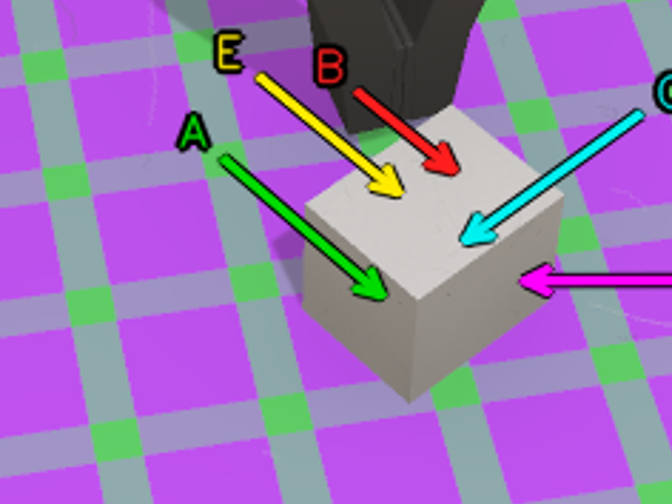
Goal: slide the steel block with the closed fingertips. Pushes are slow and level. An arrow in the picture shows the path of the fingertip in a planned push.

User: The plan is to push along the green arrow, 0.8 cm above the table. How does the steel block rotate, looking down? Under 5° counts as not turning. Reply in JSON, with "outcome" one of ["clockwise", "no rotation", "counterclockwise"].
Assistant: {"outcome": "counterclockwise"}
